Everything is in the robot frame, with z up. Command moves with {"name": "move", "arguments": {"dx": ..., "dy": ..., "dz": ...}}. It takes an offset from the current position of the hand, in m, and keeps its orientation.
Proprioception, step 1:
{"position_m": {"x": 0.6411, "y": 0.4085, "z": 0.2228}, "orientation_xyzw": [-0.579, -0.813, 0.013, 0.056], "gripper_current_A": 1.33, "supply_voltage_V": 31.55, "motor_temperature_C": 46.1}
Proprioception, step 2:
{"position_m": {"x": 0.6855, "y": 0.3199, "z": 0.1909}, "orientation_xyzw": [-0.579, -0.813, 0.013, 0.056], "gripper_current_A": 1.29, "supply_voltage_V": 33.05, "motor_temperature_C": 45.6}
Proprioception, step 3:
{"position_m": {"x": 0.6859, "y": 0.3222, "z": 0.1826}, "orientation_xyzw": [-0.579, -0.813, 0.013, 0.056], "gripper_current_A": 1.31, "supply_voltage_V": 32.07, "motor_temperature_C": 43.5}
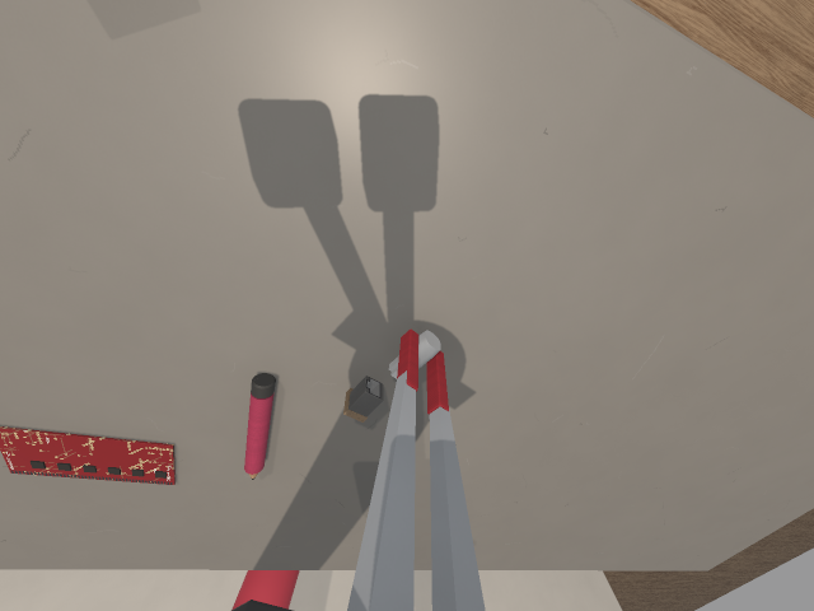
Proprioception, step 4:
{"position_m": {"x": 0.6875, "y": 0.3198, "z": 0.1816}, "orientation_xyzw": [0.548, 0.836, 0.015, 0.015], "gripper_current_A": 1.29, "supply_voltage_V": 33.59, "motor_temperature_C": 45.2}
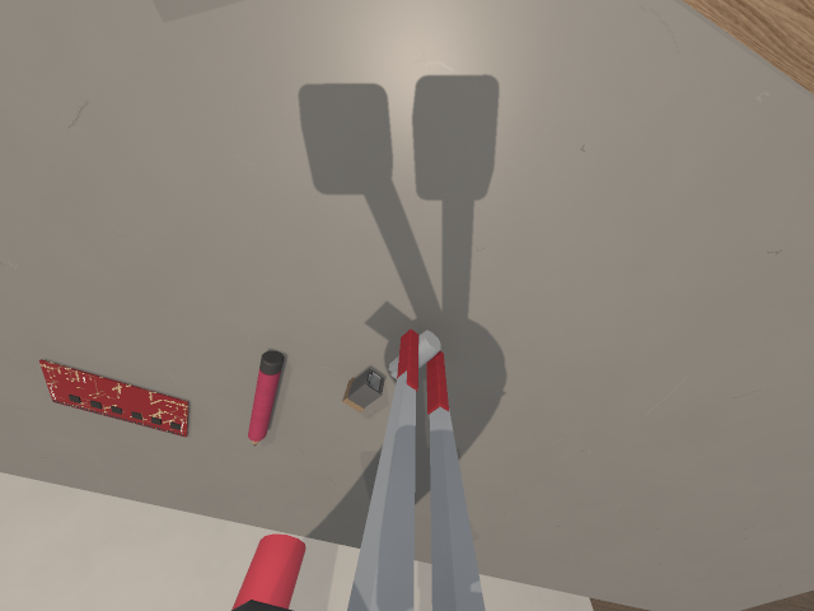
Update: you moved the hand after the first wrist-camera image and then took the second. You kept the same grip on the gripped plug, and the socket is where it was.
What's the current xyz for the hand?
{"x": 0.6875, "y": 0.3198, "z": 0.1816}
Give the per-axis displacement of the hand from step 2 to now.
{"x": 0.0020, "y": -0.0001, "z": -0.0093}
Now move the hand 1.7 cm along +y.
{"name": "move", "arguments": {"dx": 0.0000, "dy": 0.0170, "dz": 0.0000}}
